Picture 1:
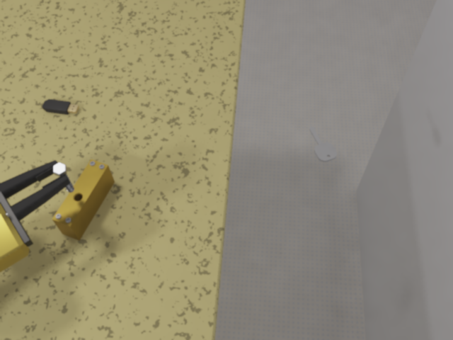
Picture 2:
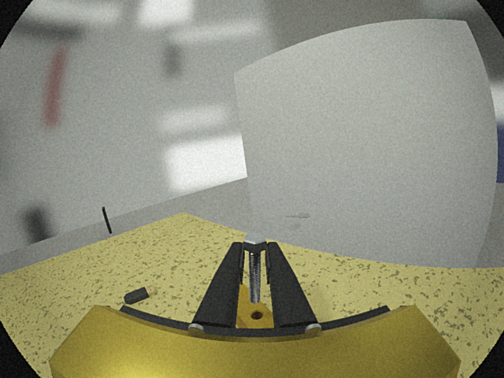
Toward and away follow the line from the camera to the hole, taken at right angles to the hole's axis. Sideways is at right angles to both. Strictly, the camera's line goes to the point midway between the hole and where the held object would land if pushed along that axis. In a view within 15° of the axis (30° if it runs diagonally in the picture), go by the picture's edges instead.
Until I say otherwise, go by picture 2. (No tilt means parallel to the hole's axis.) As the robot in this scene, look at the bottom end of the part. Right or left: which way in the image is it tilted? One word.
left
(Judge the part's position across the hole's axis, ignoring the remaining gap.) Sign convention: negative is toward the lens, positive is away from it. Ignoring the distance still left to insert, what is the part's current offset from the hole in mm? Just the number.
-3
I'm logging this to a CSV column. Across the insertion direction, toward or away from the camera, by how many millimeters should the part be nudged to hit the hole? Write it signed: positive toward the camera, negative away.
-3
